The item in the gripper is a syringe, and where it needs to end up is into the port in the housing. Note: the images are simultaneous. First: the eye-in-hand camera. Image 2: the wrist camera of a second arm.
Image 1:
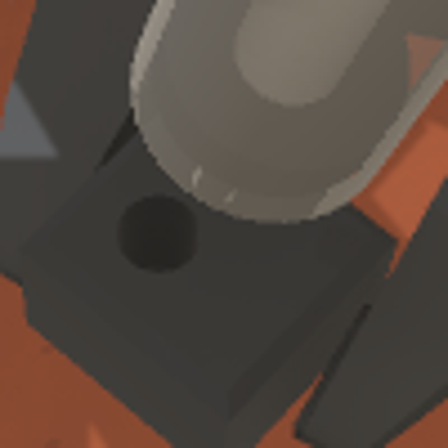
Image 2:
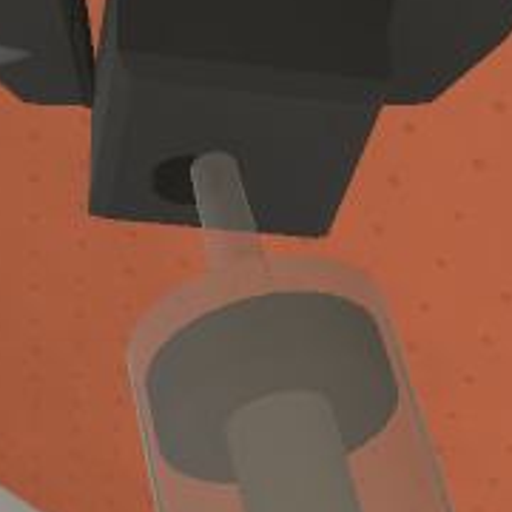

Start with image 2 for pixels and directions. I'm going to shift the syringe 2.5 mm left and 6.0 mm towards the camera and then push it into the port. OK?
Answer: No. That move goes the wrong way. Swing the syringe's back end 10.0° left and 2.7° away from the camera, pivoting on its leading end. Shift the syringe 2.5 mm left and 6.0 mm away from the camera. Then slide it straight in.
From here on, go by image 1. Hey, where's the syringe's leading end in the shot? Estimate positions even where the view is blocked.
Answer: (214, 184)
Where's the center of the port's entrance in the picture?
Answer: (159, 233)
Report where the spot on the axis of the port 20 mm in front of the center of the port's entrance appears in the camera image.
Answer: (163, 142)
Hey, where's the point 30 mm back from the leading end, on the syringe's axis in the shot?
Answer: (290, 52)
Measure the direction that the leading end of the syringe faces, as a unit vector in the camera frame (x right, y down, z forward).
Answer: [-0.29, 0.34, 0.90]
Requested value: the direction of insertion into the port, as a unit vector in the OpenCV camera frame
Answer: [-0.12, 0.39, 0.91]
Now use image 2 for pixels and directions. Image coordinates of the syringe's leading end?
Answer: (212, 167)
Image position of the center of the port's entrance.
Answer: (188, 180)
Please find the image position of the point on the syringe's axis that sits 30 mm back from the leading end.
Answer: (279, 423)
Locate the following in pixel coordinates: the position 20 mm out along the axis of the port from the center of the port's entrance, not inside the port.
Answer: (190, 344)
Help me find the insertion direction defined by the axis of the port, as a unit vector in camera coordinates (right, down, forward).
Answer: [-0.02, -0.85, 0.52]
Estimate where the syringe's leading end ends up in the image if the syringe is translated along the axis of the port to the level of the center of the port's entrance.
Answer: (212, 142)
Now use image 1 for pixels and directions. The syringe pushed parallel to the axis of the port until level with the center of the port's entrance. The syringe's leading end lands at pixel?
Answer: (212, 198)
